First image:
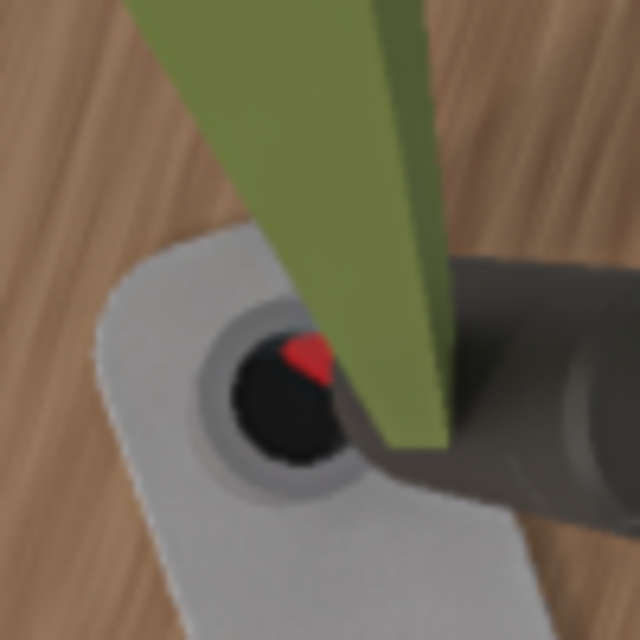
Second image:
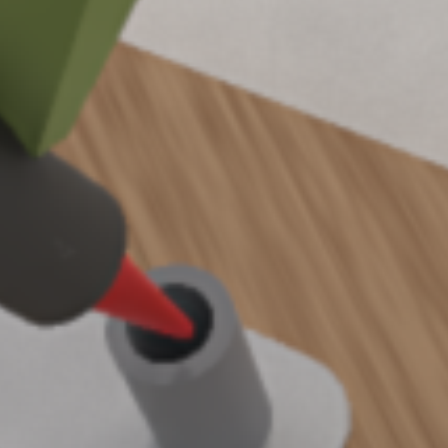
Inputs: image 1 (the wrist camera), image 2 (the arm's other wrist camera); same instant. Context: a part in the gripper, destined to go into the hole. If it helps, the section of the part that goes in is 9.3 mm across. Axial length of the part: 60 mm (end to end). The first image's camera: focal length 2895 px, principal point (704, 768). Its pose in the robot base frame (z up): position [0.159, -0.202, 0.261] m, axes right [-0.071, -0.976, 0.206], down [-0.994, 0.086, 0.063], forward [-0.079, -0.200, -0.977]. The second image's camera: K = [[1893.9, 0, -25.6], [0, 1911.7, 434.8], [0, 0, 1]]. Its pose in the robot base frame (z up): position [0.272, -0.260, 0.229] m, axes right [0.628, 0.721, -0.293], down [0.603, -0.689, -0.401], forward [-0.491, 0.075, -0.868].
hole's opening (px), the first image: (299, 398)
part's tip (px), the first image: (297, 350)
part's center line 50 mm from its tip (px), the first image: (608, 399)
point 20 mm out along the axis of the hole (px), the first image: (319, 380)
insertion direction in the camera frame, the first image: [-0.21, -0.06, 0.98]
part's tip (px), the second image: (186, 330)
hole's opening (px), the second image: (169, 323)
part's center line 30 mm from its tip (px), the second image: (37, 238)
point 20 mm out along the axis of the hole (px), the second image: (130, 236)
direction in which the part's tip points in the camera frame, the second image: [0.58, 0.26, 0.77]
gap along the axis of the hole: 2.3 mm
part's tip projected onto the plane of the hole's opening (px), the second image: (190, 340)
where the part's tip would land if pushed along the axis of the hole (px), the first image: (294, 353)
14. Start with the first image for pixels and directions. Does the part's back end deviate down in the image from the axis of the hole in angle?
yes
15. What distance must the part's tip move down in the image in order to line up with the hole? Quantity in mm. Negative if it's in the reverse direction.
+3.4
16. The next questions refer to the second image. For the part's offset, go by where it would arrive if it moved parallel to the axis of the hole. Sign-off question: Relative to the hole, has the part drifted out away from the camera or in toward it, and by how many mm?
In toward the camera, 3.1 mm
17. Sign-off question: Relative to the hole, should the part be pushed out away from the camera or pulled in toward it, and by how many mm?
Out away from the camera, 3.1 mm
